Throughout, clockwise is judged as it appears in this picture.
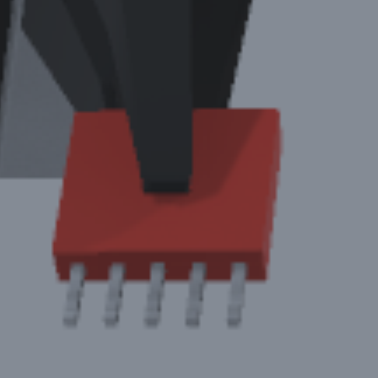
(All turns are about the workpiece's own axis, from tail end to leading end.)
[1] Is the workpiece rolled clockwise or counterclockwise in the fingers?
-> counterclockwise
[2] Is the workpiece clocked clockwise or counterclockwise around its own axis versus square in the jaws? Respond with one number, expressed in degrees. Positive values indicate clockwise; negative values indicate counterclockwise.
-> -14
